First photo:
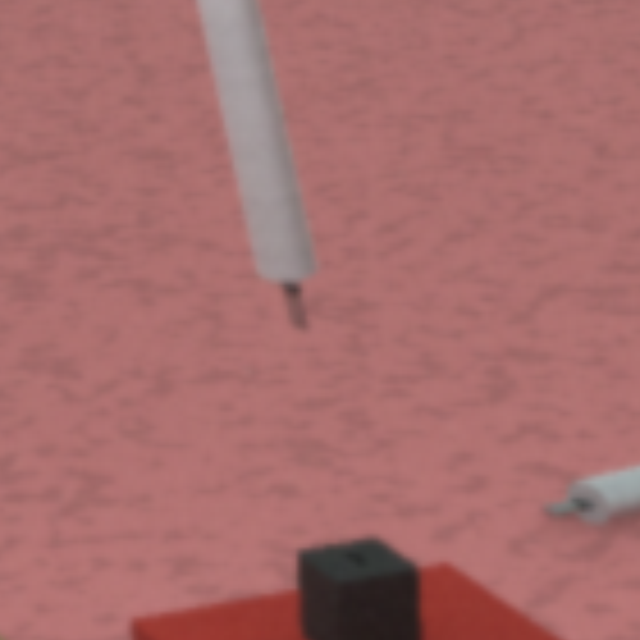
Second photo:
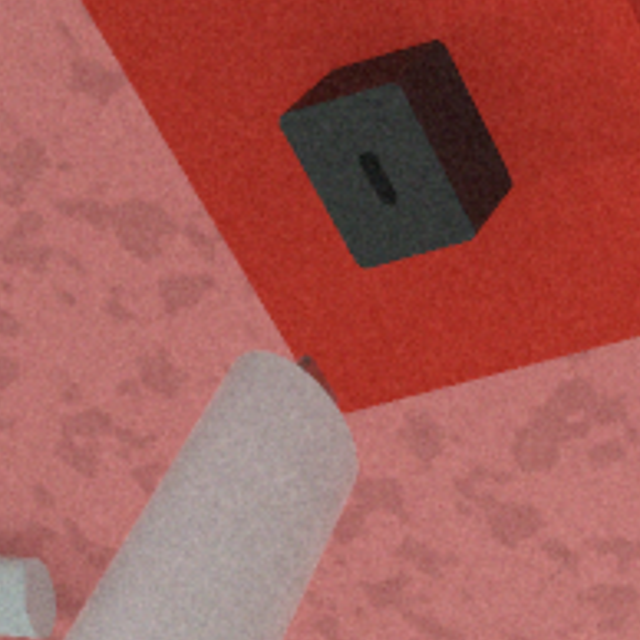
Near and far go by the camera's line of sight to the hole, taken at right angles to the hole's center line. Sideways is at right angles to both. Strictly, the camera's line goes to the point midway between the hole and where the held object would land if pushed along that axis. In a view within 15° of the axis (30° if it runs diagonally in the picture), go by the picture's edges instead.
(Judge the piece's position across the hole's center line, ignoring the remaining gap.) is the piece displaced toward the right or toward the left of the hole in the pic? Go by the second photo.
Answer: toward the right
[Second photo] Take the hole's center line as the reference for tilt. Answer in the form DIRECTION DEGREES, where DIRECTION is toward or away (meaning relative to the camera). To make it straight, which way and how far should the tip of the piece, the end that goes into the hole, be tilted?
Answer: toward 8
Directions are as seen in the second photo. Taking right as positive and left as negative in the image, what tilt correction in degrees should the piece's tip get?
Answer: 4°
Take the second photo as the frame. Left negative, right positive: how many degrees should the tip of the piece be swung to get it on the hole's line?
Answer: 4°
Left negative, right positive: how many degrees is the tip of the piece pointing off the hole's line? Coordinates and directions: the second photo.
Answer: -4°
